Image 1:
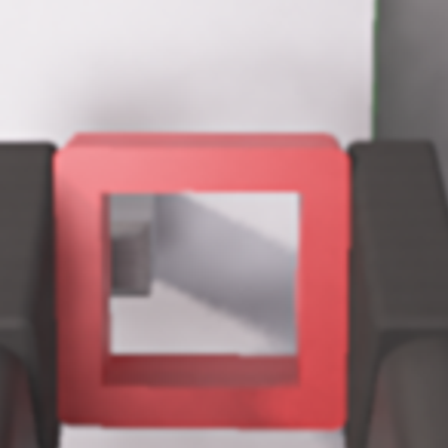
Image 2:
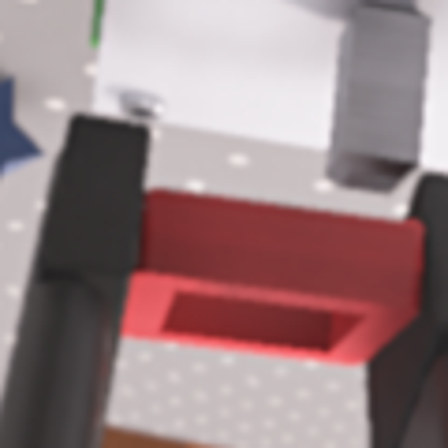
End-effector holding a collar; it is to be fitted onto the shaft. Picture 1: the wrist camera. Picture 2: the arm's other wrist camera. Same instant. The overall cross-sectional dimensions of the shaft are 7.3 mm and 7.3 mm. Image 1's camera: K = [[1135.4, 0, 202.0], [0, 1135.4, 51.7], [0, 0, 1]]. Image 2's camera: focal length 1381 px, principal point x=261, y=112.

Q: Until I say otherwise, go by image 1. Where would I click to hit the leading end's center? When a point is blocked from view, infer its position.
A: x=203, y=263

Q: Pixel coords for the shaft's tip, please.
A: x=110, y=263

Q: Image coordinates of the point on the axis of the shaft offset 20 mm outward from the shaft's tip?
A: x=88, y=345

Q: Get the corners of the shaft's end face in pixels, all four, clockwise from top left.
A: x=83, y=238, x=136, y=238, x=136, y=288, x=84, y=288

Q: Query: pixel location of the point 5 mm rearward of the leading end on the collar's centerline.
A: x=202, y=281

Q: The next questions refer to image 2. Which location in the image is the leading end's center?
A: x=265, y=242

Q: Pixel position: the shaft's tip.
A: x=370, y=183

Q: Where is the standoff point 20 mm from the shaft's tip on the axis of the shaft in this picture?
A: x=351, y=404

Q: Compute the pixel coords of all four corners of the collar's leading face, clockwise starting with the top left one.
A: x=146, y=183, x=426, y=221, x=363, y=291, x=127, y=260

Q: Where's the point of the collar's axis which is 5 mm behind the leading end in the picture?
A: x=260, y=297

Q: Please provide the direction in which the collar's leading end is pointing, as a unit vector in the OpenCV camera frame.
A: [0.09, -0.92, 0.38]

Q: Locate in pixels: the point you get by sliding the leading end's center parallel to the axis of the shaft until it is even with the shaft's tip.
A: x=273, y=175

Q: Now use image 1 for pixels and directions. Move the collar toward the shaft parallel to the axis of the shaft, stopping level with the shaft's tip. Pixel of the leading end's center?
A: x=203, y=242

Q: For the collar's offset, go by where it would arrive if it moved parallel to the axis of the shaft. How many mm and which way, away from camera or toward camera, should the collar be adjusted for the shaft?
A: 3 mm away from the camera.

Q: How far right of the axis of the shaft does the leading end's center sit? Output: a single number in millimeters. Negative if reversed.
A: 8

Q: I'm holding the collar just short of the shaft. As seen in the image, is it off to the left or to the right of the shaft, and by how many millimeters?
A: To the right, 8 mm

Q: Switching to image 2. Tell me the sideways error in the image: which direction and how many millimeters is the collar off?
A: Left, 9 mm

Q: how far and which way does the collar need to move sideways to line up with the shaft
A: 9 mm right
